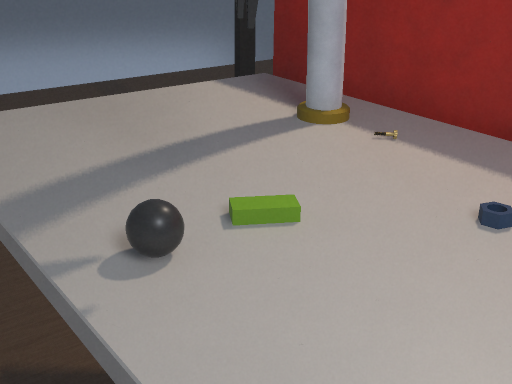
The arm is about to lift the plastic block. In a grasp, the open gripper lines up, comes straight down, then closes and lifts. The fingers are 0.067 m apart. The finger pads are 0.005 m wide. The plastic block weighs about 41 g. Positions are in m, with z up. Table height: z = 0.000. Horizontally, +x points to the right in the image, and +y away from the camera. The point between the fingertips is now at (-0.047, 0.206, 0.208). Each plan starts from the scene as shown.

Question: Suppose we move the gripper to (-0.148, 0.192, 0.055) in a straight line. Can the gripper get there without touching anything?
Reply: Yes.

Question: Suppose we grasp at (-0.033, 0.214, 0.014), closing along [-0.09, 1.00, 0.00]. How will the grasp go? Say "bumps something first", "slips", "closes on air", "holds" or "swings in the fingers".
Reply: holds

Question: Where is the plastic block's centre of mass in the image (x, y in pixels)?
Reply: (264, 209)

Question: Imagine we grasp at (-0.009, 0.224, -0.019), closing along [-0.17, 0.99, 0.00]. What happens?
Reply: A finger hits the table on the way in.

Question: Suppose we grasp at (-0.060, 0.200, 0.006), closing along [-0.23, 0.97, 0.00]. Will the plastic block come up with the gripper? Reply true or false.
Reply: true

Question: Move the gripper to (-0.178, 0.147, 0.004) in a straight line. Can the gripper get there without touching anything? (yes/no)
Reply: no

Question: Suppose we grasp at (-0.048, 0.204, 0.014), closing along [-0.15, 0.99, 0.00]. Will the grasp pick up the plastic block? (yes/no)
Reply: yes

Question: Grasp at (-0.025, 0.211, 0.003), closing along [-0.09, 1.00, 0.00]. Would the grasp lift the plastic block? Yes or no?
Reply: Yes

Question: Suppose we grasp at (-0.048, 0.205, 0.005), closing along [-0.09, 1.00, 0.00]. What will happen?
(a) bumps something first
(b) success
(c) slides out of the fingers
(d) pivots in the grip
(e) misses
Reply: b

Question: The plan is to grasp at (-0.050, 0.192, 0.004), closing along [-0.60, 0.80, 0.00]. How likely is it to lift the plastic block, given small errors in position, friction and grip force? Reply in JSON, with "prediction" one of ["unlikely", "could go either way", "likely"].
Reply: {"prediction": "unlikely"}

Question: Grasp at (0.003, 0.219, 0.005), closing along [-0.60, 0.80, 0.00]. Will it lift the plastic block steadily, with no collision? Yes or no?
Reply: No

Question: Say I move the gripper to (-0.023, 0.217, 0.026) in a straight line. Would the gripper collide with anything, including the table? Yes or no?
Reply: No

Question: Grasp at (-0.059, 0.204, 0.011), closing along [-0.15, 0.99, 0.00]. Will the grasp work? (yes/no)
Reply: yes
